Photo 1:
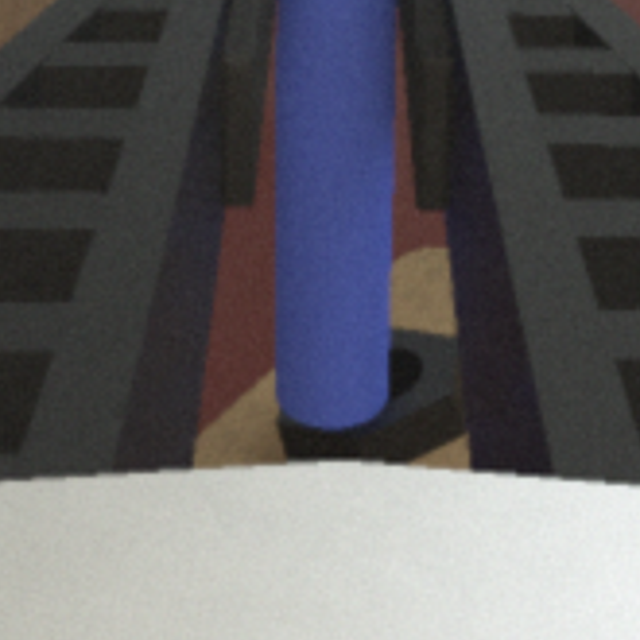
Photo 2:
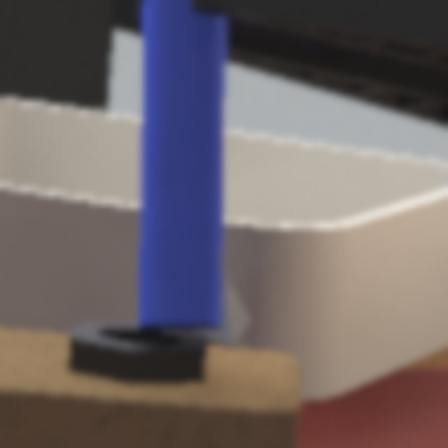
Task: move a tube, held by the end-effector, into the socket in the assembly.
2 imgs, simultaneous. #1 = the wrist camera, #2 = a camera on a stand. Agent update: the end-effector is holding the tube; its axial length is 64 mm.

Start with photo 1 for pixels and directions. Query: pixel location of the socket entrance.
[369, 378]

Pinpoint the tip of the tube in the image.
[331, 391]

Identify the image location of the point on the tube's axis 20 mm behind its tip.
[334, 215]

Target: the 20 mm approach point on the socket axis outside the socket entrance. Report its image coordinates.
[320, 202]

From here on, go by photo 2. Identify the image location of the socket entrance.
[140, 335]

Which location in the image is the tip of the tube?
[180, 327]

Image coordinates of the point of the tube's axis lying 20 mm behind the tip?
[182, 182]

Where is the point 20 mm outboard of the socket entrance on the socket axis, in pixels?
[152, 192]

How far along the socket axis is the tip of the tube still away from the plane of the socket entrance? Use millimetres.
1.8 mm

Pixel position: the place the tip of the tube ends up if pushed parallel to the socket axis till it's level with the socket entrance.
[178, 339]

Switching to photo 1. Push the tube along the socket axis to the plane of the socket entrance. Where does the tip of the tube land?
[336, 407]

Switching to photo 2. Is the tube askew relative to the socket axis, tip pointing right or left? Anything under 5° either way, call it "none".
none

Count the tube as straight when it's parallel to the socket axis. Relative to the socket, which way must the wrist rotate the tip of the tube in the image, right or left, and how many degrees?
Left, 4 degrees

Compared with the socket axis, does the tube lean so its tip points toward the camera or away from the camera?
Toward
